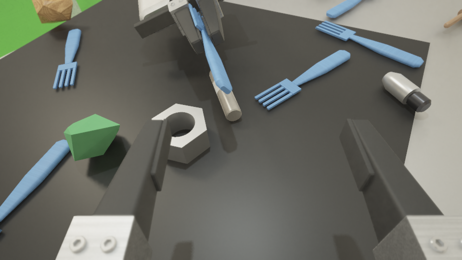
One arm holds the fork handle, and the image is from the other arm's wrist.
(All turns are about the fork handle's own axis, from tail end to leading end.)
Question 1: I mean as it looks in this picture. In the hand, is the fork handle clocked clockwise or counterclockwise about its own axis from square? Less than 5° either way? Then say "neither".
Counterclockwise
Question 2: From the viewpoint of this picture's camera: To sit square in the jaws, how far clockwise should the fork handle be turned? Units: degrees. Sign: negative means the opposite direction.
20
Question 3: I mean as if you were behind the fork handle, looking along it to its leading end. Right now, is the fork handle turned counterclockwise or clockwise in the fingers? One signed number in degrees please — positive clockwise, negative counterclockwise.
20
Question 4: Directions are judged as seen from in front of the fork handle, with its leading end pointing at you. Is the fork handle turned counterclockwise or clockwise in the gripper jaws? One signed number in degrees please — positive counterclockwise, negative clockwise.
20
